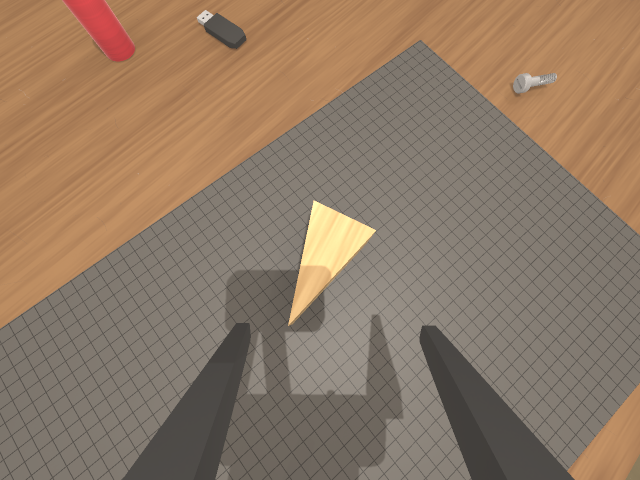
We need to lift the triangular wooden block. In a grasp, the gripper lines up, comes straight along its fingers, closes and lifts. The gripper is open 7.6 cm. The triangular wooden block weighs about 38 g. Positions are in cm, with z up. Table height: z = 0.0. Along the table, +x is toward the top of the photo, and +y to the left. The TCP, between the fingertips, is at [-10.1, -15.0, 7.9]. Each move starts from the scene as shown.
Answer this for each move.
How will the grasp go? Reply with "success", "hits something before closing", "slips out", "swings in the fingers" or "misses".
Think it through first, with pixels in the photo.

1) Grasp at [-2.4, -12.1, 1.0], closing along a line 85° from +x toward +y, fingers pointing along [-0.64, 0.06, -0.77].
Open fingertips: [237, 212] and [339, 222]
Their height above the table: 1.0 cm
Way in: a finger hits the triangular wooden block at [339, 224].
Answer: hits something before closing

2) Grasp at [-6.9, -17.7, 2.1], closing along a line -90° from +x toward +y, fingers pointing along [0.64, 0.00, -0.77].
Open fingertips: [312, 275] and [426, 275]
Their height above the table: 2.1 cm
Way in: a finger hits the triangular wooden block at [312, 299].
Answer: hits something before closing
